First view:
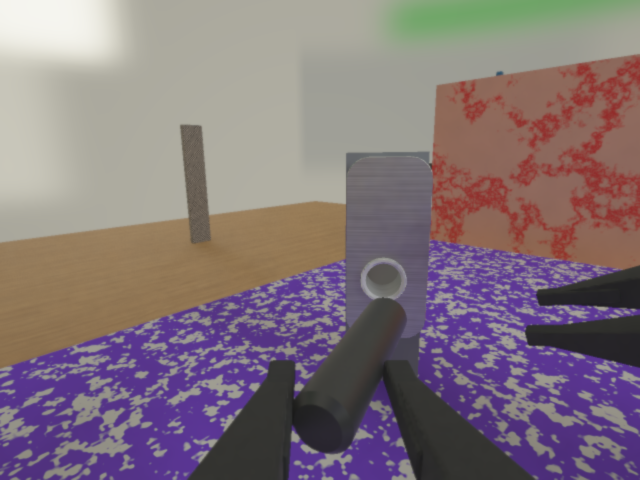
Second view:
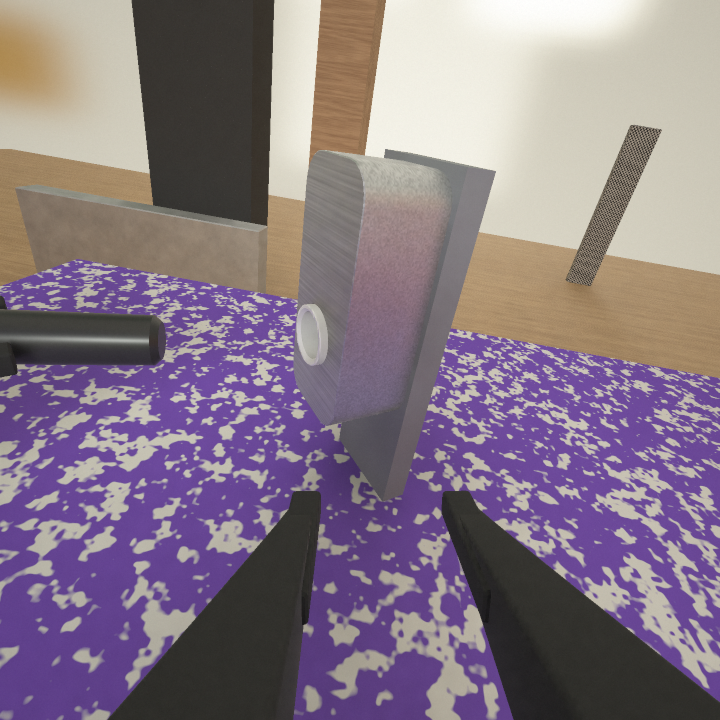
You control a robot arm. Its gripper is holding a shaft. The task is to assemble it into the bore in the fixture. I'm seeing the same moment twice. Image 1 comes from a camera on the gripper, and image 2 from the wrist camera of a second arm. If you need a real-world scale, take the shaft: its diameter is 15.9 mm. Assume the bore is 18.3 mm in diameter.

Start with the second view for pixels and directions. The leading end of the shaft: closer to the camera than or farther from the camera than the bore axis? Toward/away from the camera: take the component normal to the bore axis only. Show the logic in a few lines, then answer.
The second view: tip at [162, 340], bore at [307, 335]
The first view: tip at [386, 315], bore at [383, 281]
Let g be the gap along the axis, d the offset away from the second view's camera, and s the offset downward in the second view
s ≈ -3.3 mm
In the second view it looks 45.3 mm out along the axis: 0.93 g + 0.37 d = 45.3
In the first view it looks 0.1 mm across the axis (right is positive): -0.93 d + 0.38 s = 0.1
Solving: g = 49.3 mm, d = -1.5 mm
So: Closer

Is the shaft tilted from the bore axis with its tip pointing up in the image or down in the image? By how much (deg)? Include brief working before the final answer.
Tip at [162, 340]
30 mm back along its center line: [50, 338]
If it were straight, that would be at [43, 352]
The difference has a component of 14.2 px up in the image
At about 3.51 px/mm, that's 14.2 / 3.51 = 4.0 mm
Its tail end leans asin(4.0 / 30) = 8° that way, so its tip points down in the image
So: 8° down

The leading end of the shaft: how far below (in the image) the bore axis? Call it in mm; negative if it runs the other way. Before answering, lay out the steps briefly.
Tip at [162, 340], bore at [307, 335]
Gap along the axis ≈ 49.4 mm
Pushed straight in, it lands at [307, 326]
Its miss has a component of 8.9 px up in the image
Scale that way ≈ 2.65 px/mm
Offset = 8.9 / 2.65 = 3.4 mm
So: -3.4

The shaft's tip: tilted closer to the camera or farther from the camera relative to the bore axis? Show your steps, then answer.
If it were straight, the shaft would be seen about 87° from end-on
It's seen about 101° from end-on
Its tail end leans 101 - 87 = 14° farther from the camera, so its tip points closer to the camera
So: Closer

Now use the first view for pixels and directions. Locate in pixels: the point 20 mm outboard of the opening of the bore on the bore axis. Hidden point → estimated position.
[384, 295]

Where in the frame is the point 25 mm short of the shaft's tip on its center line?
[368, 345]

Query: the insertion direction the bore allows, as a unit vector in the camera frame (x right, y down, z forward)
[0.14, -0.22, 0.97]

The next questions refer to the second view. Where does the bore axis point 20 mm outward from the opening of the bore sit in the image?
[254, 341]

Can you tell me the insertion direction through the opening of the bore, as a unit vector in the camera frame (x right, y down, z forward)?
[0.87, -0.13, 0.48]

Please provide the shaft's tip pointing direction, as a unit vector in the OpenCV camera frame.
[0.96, 0.01, 0.27]

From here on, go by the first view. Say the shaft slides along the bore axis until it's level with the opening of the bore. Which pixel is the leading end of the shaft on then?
[382, 274]
